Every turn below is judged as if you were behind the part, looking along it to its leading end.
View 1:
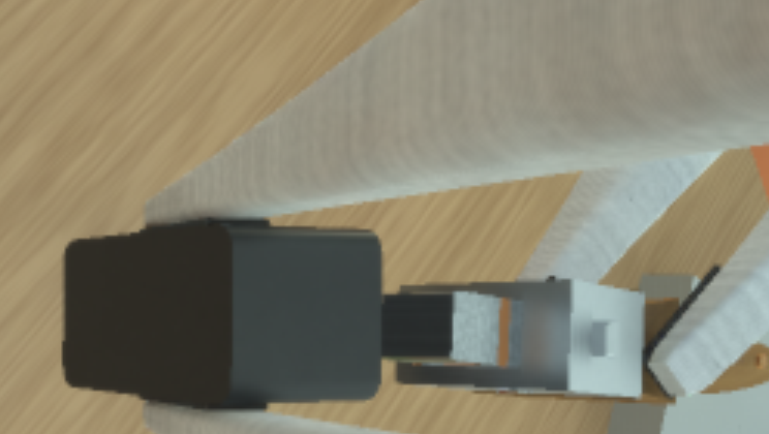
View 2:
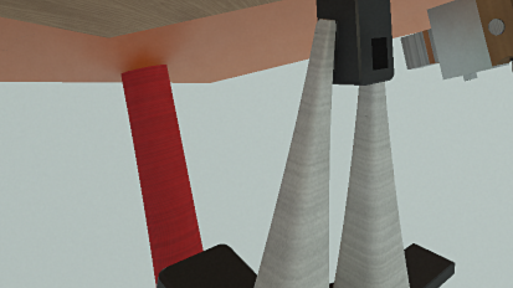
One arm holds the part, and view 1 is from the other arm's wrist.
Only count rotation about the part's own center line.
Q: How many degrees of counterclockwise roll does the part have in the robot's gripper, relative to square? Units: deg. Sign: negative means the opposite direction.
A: -1
